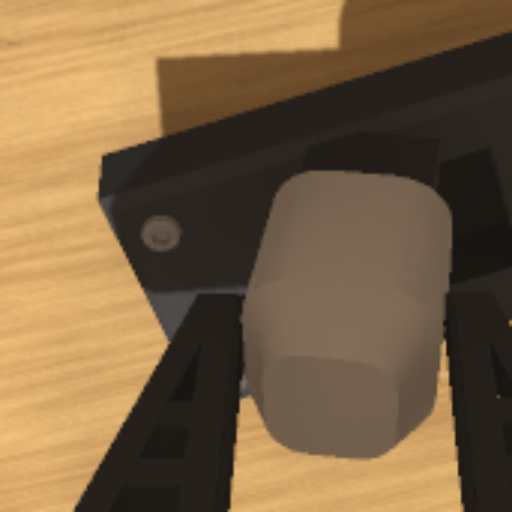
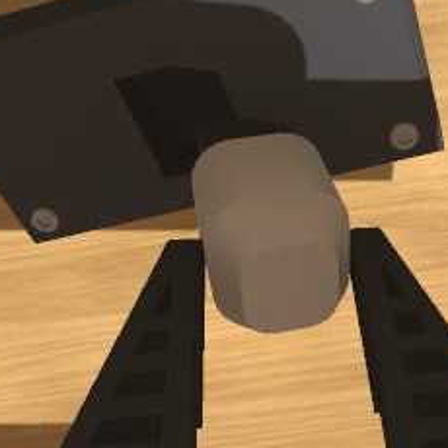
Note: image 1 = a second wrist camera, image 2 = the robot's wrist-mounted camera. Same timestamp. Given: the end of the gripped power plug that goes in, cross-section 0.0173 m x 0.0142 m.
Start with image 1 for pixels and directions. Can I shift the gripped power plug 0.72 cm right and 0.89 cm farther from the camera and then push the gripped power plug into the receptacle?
No. Swing the gripped power plug's rear end 15 deg right, pivoting on its leading end. Twist it 16 deg counterclockwise, as seen from its rear end. Then make that move, and guide it straight in.
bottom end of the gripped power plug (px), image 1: (373, 192)
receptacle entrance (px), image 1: (447, 225)
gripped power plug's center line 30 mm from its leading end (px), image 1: (330, 405)
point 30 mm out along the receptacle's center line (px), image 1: (501, 415)
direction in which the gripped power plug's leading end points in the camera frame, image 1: [0.13, -0.59, 0.80]
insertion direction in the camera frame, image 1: [-0.12, -0.52, 0.85]
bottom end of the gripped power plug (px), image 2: (249, 169)
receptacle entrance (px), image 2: (186, 120)
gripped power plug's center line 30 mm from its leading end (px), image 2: (290, 287)
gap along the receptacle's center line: 0.24 cm
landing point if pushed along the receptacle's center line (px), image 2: (250, 160)
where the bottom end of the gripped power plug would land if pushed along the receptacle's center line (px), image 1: (370, 180)
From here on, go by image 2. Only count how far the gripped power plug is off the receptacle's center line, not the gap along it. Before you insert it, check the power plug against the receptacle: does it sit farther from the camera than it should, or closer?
Farther
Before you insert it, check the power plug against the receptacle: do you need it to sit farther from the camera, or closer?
Closer
